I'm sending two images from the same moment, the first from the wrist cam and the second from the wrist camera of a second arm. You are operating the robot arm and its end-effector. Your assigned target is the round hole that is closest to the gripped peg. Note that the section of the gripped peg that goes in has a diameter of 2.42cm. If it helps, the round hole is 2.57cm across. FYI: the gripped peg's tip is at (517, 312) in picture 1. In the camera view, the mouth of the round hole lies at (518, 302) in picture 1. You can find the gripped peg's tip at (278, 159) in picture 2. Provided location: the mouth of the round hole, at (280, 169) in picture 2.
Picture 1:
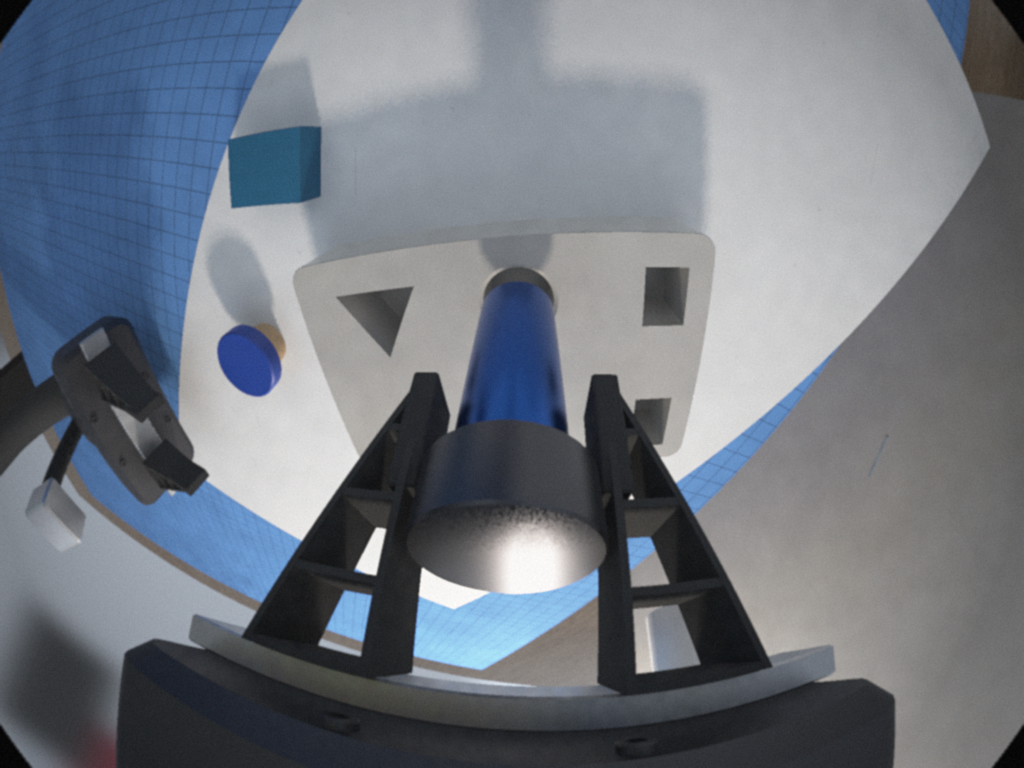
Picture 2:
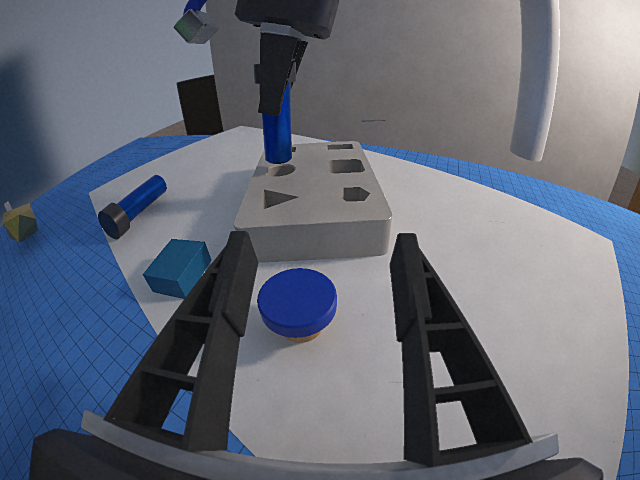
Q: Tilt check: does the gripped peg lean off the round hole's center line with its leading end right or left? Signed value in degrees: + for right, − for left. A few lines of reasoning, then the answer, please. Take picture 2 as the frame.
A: Leading end at (278, 159)
30 mm back along its center line: (277, 127)
If it were straight, that would be at (274, 127)
The difference has a component of 2.3 px right
At about 1.18 px/mm, that's 2.3 / 1.18 = 1.9 mm
Its tail end leans asin(1.9 / 30) = 4° that way, so its leading end points left
Final answer: -4
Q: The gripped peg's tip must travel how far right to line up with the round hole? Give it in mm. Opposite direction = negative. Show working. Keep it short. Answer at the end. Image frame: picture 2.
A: Leading end at (278, 159), round hole at (280, 169)
Gap along the axis ≈ 9.7 mm
Pushed straight in, it lands at (279, 169)
Its miss has a component of 0.2 px left
Scale that way ≈ 1.11 px/mm
Offset = 0.2 / 1.11 = 0.2 mm
Final answer: +0.2
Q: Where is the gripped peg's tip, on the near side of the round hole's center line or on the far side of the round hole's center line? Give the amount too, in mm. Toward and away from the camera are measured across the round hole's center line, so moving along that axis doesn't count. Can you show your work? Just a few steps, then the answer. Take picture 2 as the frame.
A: Picture 2: leading end at (278, 159), round hole at (280, 169)
Picture 1: leading end at (517, 312), round hole at (518, 302)
Let g be the gap along the axis, d the offset away from picture 2's camera, and s the offset to the right in picture 2
s ≈ -0.2 mm
In picture 2 it looks 9.0 mm out along the axis: 0.92 g + 0.39 d = 9.0
In picture 1 it looks 0.1 mm across the axis (right is positive): 0.95 d + 0.33 s = 0.1
Solving: g = 9.7 mm, d = 0.2 mm
Final answer: Far side, 0.2 mm
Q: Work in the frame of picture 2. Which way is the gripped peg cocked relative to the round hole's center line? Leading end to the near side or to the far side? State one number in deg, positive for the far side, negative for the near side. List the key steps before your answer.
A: If it were straight, the gripped peg would be seen about 69° from end-on
It's seen about 70° from end-on
Its tail end leans 70 - 69 = 1° to the far side, so its leading end points to the near side
Final answer: -1
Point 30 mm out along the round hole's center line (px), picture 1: (514, 341)
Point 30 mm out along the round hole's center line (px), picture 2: (276, 138)
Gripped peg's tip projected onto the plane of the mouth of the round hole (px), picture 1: (518, 301)
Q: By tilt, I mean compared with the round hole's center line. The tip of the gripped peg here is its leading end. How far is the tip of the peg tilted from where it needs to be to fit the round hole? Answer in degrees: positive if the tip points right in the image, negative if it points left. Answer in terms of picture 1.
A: -2°
